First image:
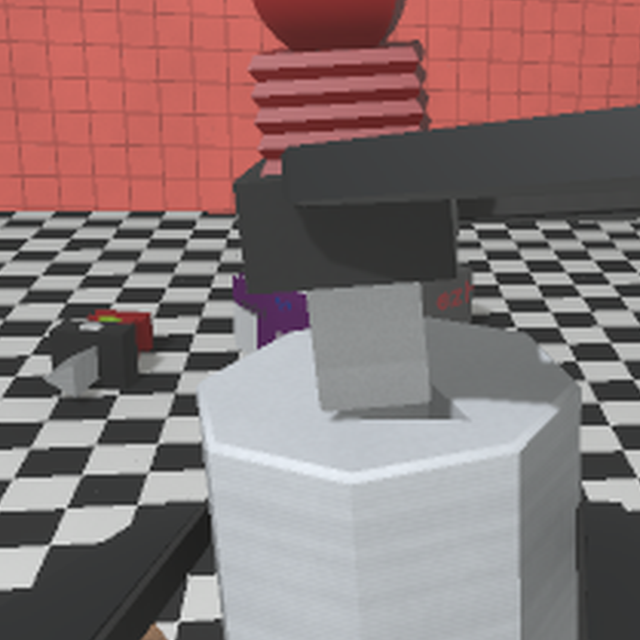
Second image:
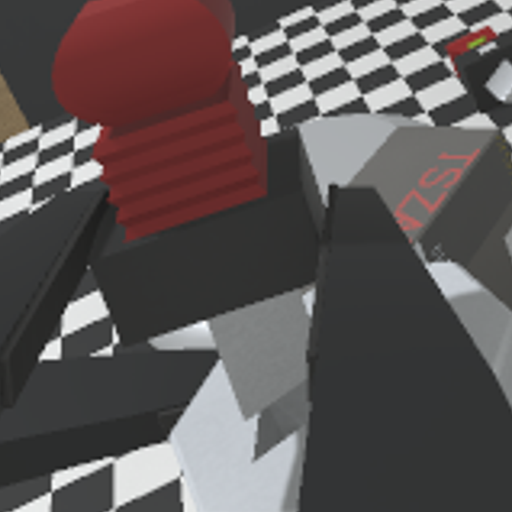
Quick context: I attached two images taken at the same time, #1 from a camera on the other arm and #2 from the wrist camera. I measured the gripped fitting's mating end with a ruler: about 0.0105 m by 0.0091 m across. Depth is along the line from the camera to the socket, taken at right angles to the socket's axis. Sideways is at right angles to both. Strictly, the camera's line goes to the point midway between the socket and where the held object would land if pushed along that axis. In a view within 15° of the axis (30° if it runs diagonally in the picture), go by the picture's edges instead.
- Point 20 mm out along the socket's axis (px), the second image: (212, 259)
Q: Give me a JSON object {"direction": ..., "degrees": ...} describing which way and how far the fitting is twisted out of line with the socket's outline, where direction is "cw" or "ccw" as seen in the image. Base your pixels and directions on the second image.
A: {"direction": "ccw", "degrees": 6}
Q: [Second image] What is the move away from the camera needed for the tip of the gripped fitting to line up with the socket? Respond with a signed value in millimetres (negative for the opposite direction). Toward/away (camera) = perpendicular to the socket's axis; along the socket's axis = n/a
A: -3.9
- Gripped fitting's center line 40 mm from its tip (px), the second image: (147, 45)
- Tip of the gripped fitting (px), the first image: (378, 396)
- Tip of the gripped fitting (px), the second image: (273, 384)
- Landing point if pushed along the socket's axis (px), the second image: (278, 395)
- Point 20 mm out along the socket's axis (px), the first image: (410, 213)
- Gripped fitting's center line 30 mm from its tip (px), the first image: (346, 91)
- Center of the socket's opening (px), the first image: (419, 405)
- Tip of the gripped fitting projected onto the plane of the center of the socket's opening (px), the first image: (379, 410)
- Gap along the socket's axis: 1.5 mm
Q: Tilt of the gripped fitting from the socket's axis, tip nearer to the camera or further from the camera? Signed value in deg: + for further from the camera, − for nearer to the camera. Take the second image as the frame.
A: -2
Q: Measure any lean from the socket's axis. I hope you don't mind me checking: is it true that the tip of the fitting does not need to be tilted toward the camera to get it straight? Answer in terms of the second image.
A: Yes
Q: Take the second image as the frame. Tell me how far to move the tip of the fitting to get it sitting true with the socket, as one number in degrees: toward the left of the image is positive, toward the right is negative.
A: -4°
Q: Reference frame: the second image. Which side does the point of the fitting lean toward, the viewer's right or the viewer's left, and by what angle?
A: The viewer's left, 4°
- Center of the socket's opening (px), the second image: (285, 415)
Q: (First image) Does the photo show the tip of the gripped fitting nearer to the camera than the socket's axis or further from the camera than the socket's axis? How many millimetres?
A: Nearer, 0.4 mm
